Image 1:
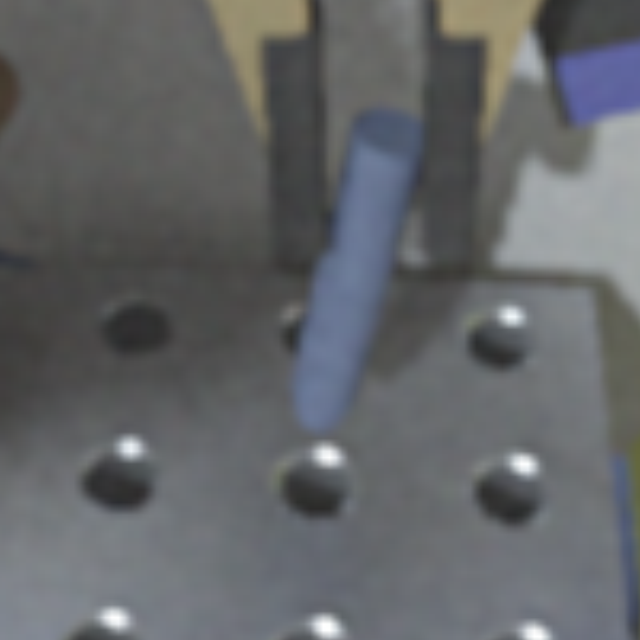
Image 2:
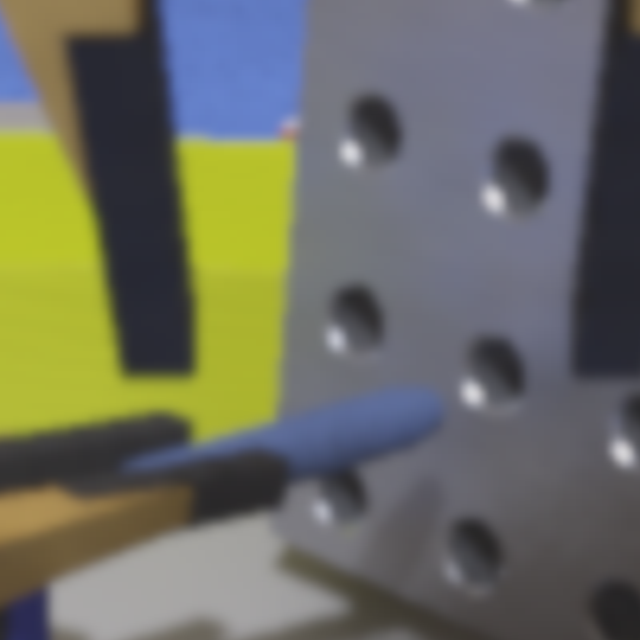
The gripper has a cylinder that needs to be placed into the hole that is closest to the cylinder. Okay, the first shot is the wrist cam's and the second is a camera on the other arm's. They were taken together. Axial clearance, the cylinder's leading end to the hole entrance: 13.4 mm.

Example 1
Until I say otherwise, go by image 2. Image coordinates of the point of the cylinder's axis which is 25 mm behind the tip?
(293,450)
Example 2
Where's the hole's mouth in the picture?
(493,373)
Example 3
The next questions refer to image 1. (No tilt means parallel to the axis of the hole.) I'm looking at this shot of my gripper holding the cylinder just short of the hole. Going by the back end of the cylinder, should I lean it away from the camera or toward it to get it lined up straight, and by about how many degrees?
Toward the camera, 6°
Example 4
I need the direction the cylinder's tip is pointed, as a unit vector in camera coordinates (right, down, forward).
[-0.19, 0.60, 0.78]
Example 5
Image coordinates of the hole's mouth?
(315,485)
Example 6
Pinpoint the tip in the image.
(318,415)
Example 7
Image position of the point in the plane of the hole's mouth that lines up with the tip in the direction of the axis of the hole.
(315,468)
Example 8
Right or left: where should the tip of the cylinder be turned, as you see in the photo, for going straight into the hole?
right
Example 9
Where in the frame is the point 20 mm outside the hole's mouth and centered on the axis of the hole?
(321,404)
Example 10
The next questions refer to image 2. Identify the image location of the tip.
(431,409)
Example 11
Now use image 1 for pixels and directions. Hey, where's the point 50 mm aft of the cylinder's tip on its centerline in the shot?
(388,140)
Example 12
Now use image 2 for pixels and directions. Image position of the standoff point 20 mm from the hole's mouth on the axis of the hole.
(401,396)
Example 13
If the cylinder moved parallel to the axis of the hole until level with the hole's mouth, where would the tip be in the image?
(492,393)
